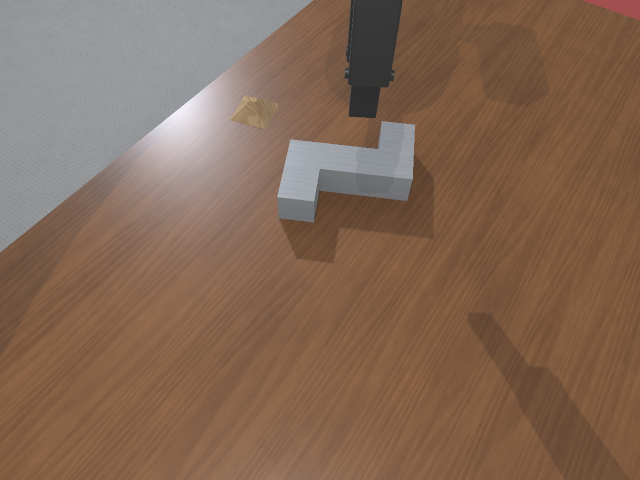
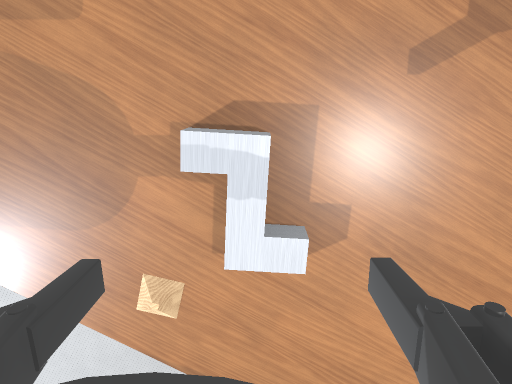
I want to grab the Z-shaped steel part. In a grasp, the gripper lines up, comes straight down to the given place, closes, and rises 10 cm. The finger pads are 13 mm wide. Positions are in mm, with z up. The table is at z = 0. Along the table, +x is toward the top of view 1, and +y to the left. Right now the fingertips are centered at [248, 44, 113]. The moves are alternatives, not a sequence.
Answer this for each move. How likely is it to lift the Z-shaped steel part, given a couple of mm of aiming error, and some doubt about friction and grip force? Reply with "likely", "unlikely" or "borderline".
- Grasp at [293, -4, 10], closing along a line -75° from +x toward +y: unlikely
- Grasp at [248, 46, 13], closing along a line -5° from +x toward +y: likely
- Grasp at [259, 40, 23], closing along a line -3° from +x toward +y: borderline
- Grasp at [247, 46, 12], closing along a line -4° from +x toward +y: likely
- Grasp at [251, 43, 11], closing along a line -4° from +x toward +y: likely
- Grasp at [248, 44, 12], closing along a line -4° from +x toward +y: likely
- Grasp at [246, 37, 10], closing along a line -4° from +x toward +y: likely
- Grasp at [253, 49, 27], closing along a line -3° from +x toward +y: unlikely
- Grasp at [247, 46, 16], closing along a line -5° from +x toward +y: likely
